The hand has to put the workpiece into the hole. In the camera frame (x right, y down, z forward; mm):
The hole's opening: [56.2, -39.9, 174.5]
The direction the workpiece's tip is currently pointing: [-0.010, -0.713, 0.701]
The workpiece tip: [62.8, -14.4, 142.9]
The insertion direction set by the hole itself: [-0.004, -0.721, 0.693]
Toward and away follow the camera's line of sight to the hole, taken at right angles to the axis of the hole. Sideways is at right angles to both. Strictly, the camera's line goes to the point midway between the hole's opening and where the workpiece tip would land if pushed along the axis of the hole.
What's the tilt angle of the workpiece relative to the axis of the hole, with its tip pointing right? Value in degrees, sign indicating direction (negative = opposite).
-0.7
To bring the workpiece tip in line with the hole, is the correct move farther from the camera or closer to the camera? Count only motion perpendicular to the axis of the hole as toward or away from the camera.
farther
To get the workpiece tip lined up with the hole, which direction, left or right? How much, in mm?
left, 8.2 mm
